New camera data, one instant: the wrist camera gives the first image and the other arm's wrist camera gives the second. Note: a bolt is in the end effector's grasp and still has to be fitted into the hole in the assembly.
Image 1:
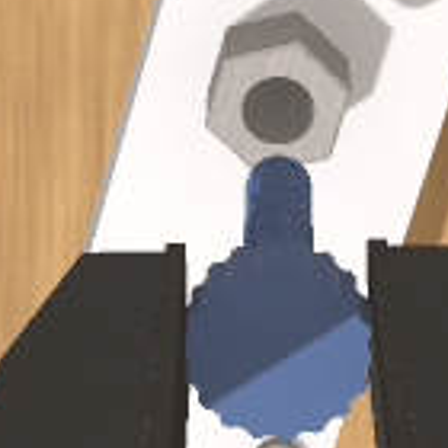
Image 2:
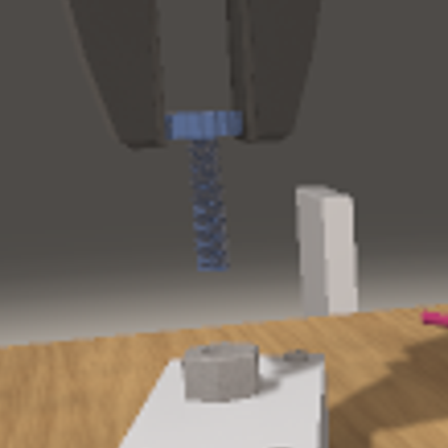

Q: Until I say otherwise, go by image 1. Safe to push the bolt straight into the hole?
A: Yes. It's lined up and straight, so slide it straight in.
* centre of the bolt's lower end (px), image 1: (278, 184)
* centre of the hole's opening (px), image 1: (278, 110)
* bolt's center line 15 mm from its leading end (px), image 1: (278, 270)
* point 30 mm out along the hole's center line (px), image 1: (280, 276)
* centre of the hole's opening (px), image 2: (220, 350)
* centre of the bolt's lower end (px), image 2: (214, 269)
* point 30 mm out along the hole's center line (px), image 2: (207, 182)
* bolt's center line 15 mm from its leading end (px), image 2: (206, 183)
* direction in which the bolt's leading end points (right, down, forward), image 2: [0.05, 0.97, 0.22]
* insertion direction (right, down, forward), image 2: [0.04, 0.97, 0.24]
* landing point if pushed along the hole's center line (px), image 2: (220, 350)
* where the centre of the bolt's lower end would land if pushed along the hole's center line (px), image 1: (277, 110)
